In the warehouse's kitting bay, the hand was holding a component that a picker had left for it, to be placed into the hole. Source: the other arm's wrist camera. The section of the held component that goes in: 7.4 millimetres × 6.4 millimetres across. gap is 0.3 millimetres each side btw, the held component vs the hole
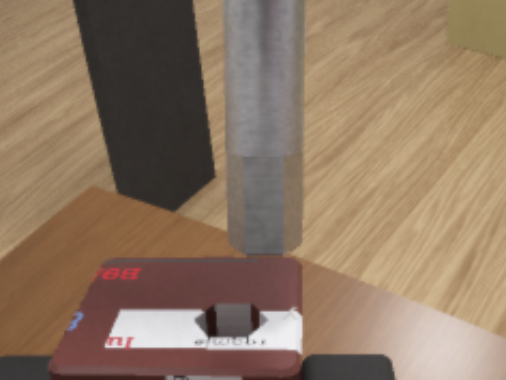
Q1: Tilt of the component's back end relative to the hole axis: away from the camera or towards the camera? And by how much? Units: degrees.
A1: away, 6 deg
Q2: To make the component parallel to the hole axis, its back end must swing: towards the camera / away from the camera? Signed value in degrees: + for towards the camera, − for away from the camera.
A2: 6
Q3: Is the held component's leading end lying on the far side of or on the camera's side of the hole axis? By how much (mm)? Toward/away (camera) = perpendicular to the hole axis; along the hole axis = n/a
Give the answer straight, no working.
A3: camera's side, 1.4 mm
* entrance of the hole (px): (230, 320)
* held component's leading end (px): (265, 247)
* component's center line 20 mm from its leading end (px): (264, 45)
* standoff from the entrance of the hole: 9.1 mm
